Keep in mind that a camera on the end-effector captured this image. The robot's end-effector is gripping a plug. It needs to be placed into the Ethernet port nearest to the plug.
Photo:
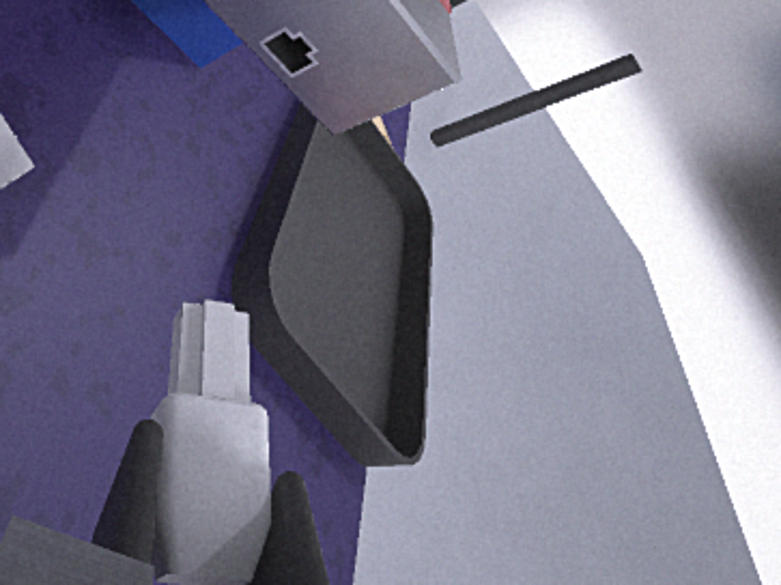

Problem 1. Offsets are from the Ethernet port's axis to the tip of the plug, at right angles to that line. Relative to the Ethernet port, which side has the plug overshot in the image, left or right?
Left
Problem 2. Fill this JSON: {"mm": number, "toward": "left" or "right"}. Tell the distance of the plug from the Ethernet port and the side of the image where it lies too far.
{"mm": 4.8, "toward": "left"}
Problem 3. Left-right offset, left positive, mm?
4.8 mm
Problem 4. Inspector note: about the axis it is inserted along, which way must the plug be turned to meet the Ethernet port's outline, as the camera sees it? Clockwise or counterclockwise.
clockwise
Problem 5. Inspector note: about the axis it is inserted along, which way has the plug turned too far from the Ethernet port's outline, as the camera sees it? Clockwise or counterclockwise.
counterclockwise
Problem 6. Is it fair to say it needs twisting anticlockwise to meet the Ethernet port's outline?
No
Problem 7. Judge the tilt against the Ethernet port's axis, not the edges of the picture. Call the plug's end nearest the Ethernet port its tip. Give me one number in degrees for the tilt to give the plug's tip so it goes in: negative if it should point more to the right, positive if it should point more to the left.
-11°
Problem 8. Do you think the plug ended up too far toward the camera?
No
